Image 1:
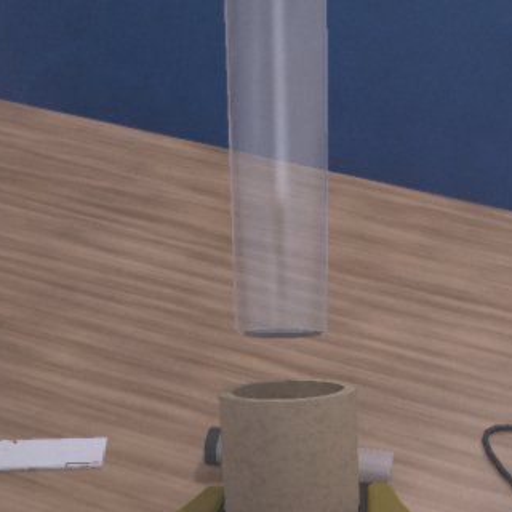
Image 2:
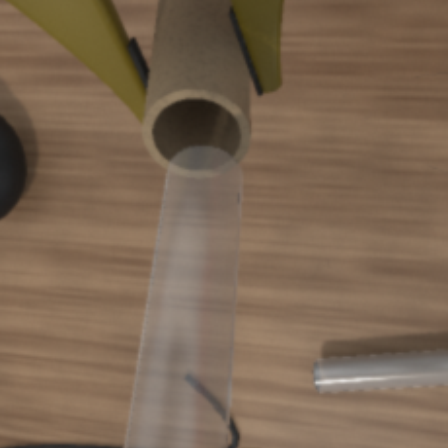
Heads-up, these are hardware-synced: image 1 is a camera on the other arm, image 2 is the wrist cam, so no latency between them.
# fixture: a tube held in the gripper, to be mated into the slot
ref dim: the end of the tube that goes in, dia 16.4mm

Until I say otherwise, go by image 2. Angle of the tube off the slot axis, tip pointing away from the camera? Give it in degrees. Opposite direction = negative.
1
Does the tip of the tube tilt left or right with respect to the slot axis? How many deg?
Right, 2°
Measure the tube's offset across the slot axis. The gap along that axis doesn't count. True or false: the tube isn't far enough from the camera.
False
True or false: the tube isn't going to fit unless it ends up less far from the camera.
True
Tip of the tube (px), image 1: (282, 333)
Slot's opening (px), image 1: (288, 389)
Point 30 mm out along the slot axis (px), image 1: (280, 213)
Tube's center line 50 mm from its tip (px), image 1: (276, 28)
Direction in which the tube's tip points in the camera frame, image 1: [-0.01, 0.98, 0.19]
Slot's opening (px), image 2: (196, 136)
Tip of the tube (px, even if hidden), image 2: (205, 174)
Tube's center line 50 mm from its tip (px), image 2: (186, 354)
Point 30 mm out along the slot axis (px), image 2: (191, 230)
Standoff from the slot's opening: 9.6 mm
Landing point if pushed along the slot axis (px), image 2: (206, 146)
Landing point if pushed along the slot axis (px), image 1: (284, 386)
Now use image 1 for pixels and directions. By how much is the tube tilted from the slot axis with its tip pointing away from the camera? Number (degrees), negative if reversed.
2
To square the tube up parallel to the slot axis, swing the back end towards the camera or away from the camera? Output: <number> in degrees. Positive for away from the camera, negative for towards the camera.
2
